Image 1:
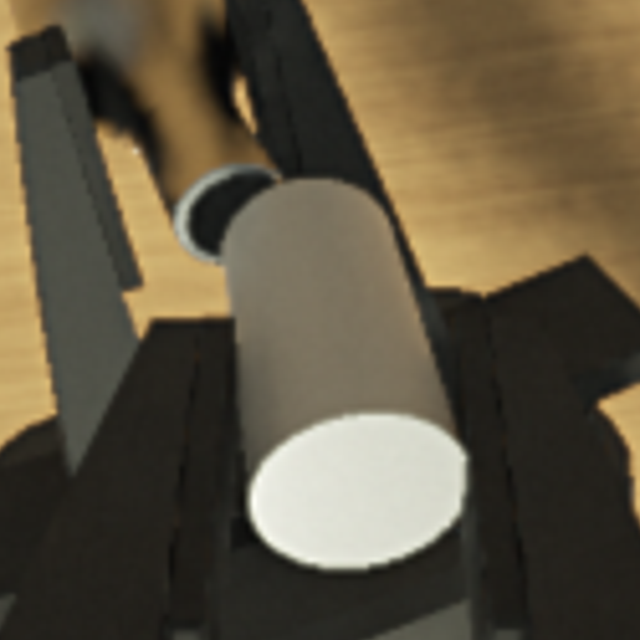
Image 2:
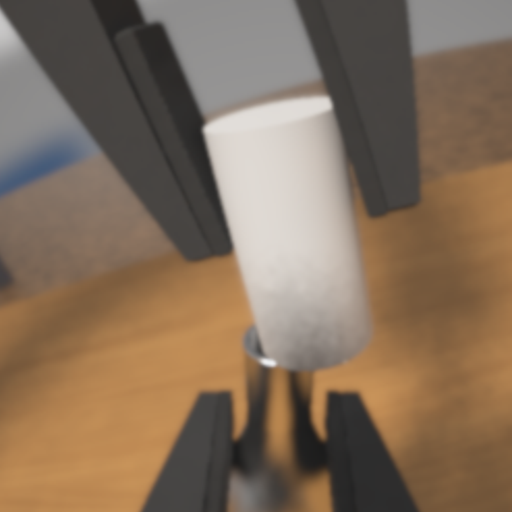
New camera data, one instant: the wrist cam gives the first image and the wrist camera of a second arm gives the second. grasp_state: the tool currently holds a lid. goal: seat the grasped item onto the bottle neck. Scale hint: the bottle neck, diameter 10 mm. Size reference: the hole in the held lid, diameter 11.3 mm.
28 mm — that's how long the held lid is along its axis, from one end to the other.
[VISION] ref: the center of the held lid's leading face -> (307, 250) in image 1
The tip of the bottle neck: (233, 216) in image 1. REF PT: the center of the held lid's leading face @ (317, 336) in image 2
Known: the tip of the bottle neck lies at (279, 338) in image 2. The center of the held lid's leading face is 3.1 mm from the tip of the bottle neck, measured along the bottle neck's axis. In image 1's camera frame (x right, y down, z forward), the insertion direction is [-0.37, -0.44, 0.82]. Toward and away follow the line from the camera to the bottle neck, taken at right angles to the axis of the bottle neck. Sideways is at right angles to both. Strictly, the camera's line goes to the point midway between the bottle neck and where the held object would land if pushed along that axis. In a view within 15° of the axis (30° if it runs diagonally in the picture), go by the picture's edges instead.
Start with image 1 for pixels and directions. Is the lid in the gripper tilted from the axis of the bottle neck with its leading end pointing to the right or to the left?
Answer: right

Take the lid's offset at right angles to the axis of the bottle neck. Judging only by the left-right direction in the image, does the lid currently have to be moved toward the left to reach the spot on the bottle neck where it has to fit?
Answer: Yes

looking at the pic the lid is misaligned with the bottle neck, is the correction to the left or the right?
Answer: to the left

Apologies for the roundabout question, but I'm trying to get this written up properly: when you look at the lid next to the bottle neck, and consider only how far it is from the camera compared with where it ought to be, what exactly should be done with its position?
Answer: Move it closer to the camera

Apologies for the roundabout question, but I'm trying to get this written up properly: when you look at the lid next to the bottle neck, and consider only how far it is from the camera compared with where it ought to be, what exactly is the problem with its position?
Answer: It's too far from the camera

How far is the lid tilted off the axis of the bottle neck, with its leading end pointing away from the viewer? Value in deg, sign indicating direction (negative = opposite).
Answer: 7

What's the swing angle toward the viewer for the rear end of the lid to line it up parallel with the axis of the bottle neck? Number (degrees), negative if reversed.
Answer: -7

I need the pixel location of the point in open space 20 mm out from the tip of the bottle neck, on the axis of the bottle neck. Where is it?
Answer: (316, 372)

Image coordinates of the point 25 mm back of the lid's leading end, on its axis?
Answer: (353, 461)

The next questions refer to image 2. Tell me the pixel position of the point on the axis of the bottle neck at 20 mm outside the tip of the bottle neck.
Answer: (280, 201)

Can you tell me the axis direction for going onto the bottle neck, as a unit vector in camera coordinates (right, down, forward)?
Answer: [-0.02, 0.82, 0.57]

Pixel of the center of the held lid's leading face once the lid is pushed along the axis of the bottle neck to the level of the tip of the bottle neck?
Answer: (316, 355)

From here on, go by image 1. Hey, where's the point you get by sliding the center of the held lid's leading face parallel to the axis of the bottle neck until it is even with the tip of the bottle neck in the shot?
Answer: (295, 229)

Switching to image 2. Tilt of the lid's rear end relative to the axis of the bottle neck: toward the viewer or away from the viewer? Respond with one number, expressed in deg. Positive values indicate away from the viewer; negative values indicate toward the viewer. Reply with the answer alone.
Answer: 4

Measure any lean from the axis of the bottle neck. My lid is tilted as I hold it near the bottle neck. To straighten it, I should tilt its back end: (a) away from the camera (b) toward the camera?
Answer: b
